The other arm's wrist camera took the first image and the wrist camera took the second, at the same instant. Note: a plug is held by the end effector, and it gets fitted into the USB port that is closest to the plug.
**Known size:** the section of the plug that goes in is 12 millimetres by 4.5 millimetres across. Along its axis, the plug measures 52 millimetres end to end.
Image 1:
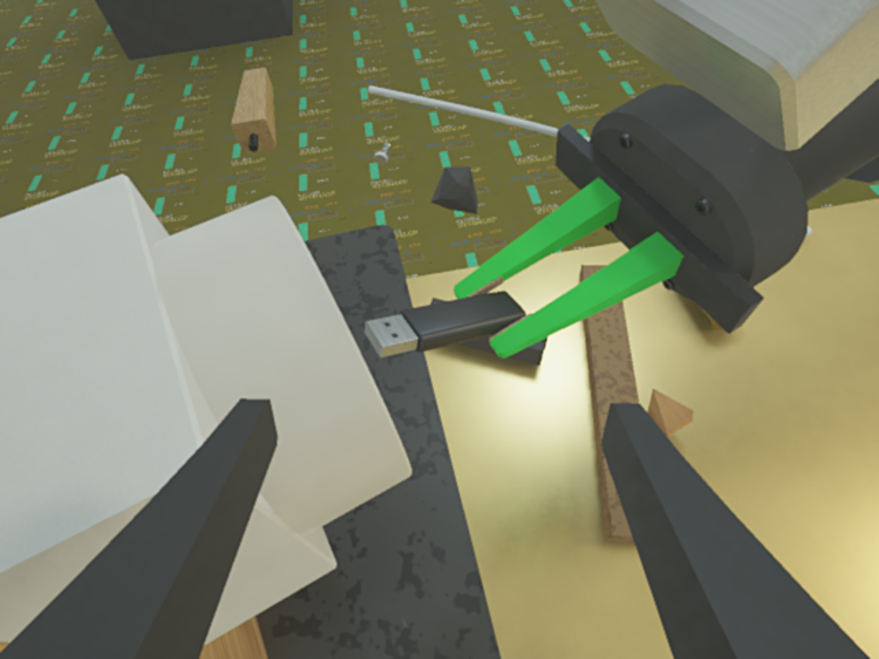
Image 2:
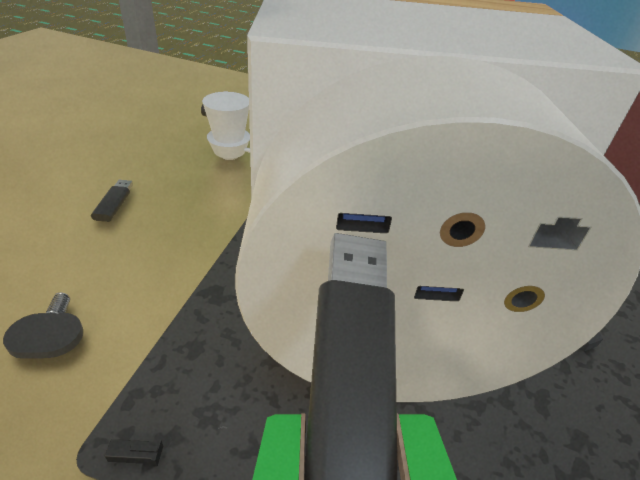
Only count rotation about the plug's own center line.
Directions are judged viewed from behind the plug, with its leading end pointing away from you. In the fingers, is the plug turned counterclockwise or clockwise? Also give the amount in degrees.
11 deg clockwise
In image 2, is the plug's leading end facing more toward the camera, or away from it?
away
